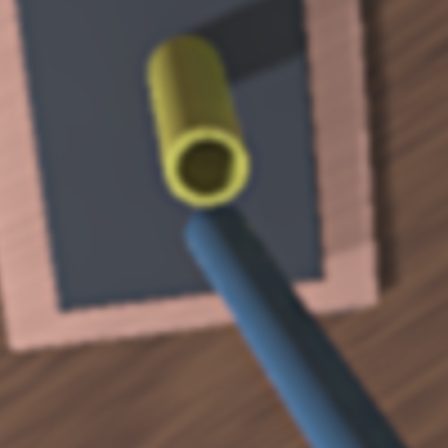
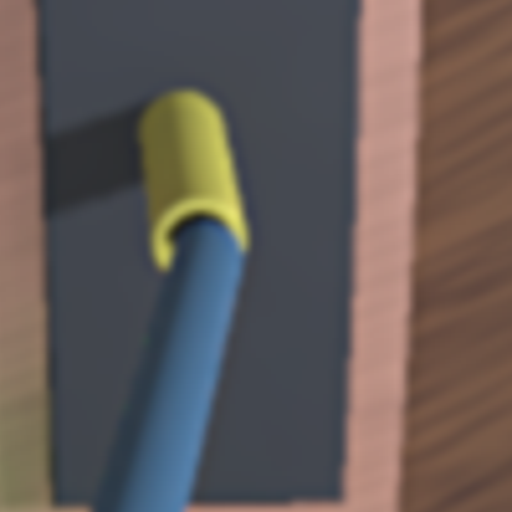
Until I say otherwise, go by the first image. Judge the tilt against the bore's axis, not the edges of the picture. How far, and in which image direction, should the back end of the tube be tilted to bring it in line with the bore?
9.4° to the left
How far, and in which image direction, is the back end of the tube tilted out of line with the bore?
9.4° to the right
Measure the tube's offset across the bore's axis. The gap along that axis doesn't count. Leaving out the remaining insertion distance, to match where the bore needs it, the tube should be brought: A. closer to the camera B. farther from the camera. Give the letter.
A
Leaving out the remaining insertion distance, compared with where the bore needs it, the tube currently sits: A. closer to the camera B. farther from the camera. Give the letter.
B
